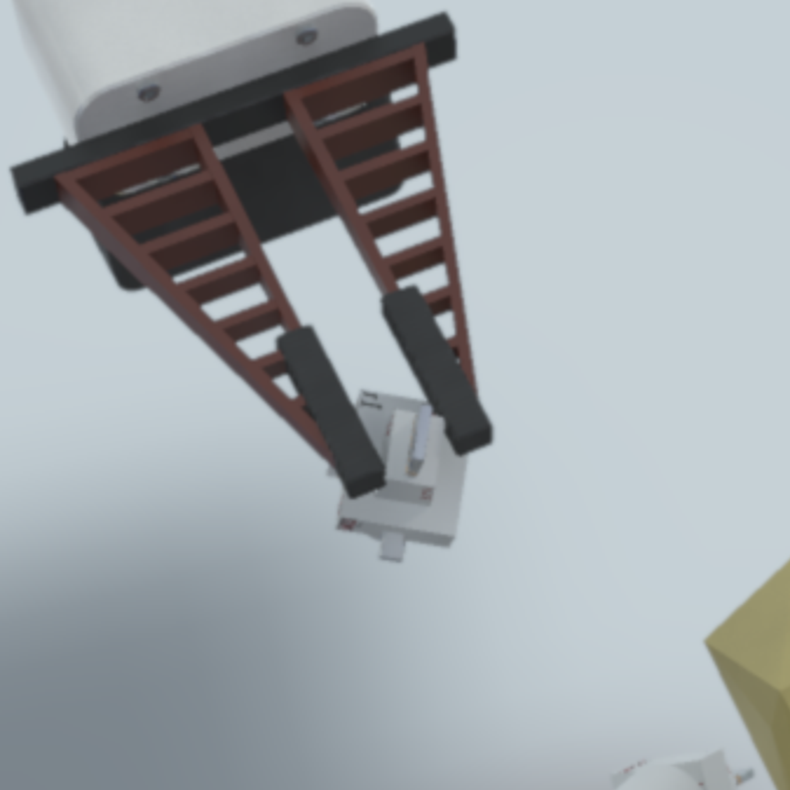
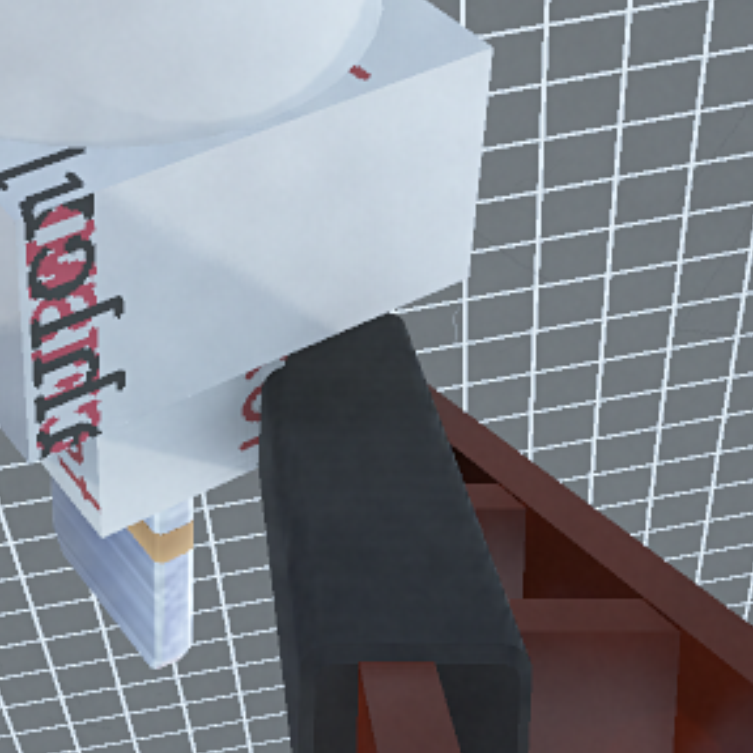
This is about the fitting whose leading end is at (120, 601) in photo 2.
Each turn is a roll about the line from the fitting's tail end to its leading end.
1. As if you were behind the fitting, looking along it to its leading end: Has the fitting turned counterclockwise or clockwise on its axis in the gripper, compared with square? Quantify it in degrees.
32 deg counterclockwise

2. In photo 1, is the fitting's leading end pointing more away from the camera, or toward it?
toward

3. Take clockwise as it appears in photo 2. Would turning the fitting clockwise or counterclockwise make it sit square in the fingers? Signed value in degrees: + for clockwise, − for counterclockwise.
32

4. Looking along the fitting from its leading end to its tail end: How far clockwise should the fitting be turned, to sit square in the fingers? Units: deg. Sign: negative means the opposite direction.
-32

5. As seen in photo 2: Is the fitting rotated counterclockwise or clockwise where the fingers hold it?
counterclockwise
